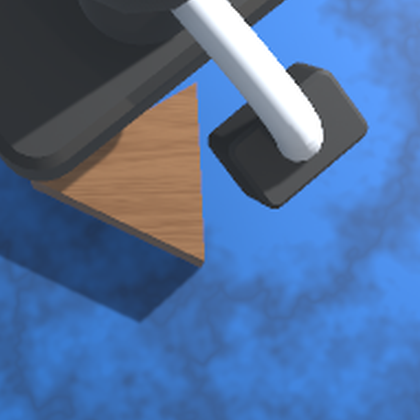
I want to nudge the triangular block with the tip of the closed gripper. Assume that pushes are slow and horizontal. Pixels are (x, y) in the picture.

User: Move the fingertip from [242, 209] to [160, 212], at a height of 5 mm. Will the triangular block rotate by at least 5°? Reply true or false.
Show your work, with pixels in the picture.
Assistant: In the picture, it goes mostly left.
The center of mass is at [143, 178]. Projected to the push's height, it's at [142, 182].
The push's line passes below the center of mass.
Pushing left, below the center of mass, turns it clockwise.
Answer: true
